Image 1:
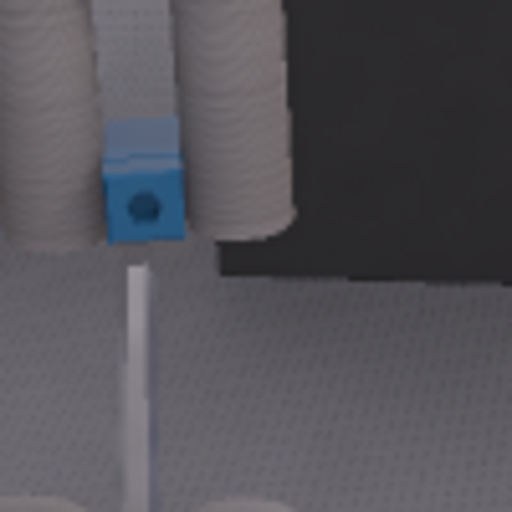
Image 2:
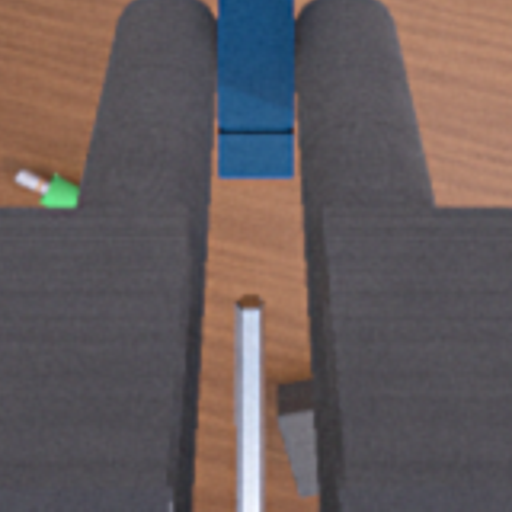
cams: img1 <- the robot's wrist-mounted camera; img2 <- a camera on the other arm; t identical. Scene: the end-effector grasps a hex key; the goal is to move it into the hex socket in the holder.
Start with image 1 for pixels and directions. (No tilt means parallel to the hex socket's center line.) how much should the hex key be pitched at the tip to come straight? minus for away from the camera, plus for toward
-3°
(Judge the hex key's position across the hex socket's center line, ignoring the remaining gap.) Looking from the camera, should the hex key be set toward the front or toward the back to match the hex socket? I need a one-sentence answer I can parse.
It should be set toward the front.
